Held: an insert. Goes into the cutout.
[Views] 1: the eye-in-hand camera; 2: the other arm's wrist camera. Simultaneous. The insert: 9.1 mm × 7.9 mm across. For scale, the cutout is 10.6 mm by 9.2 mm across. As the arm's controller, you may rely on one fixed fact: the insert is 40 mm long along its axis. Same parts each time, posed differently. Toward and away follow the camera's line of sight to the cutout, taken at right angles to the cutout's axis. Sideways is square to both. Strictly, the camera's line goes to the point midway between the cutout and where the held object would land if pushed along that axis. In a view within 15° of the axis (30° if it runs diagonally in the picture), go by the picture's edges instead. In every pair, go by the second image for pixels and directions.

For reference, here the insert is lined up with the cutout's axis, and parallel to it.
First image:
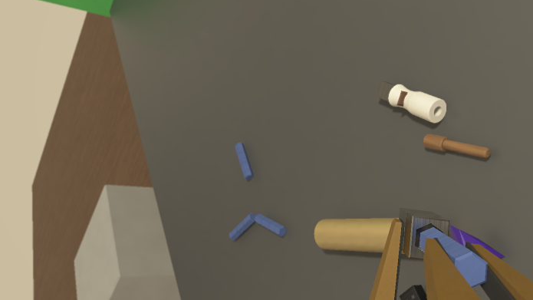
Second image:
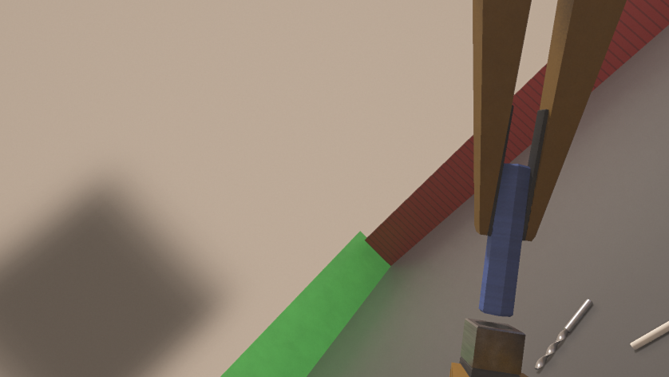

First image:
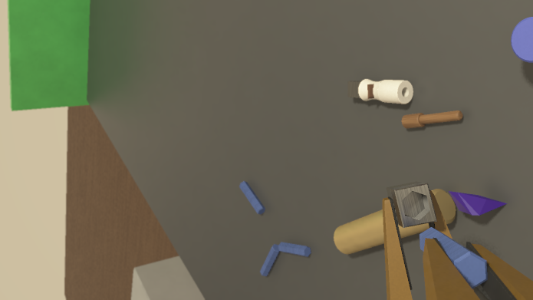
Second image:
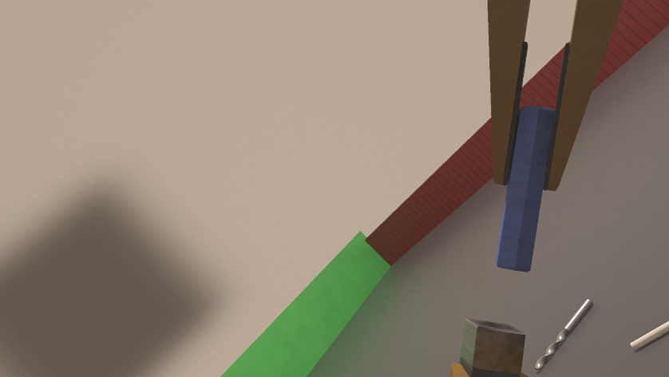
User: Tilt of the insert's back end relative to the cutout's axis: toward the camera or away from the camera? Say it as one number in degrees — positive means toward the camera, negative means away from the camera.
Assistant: 2

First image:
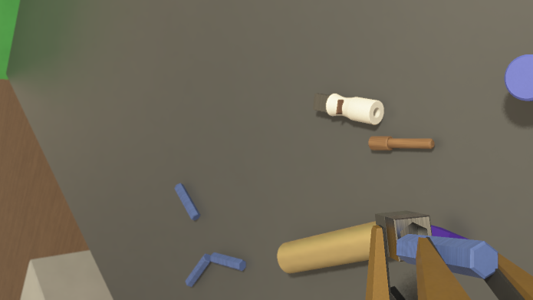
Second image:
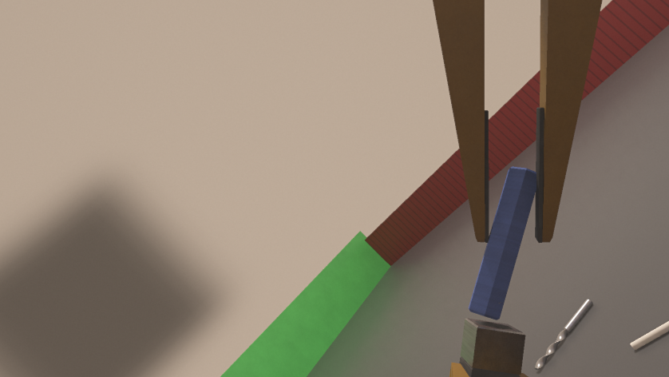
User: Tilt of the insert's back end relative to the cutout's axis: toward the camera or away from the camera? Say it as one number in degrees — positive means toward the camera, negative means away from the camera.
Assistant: -5

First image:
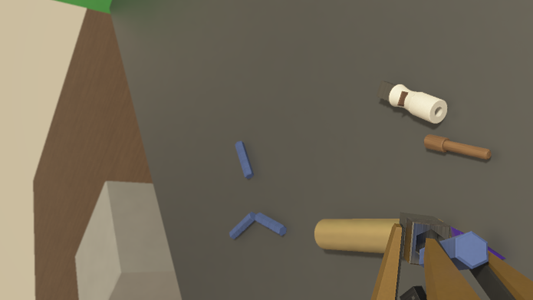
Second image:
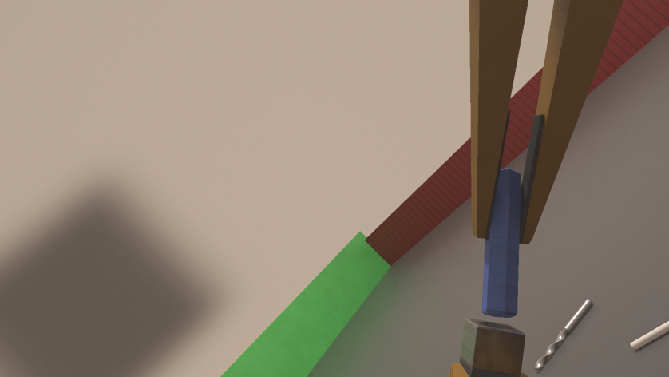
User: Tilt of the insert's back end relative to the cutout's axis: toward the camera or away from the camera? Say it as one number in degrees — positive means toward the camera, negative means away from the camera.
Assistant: -15

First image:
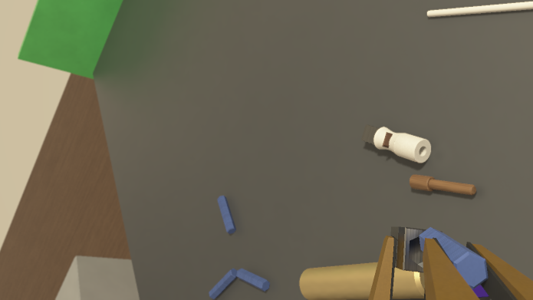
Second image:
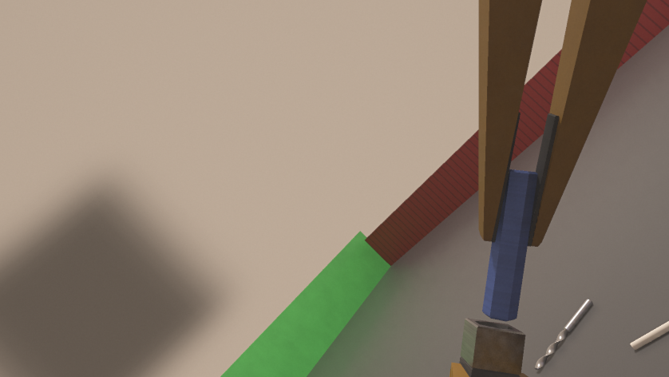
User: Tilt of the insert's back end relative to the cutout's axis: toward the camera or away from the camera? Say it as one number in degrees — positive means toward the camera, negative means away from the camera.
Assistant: 9

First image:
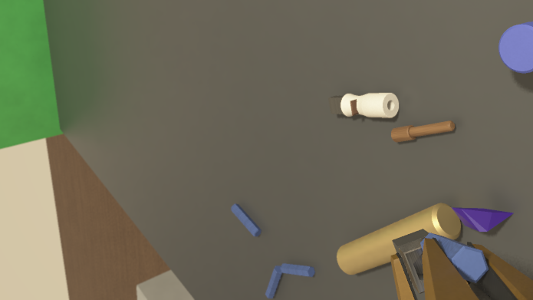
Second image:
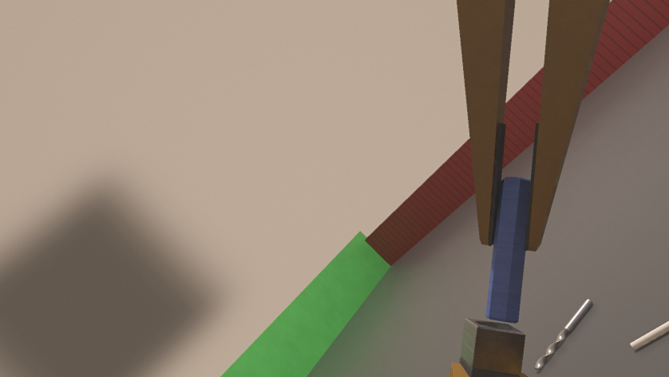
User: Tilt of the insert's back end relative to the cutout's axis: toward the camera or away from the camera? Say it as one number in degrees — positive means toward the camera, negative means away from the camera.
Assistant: -5
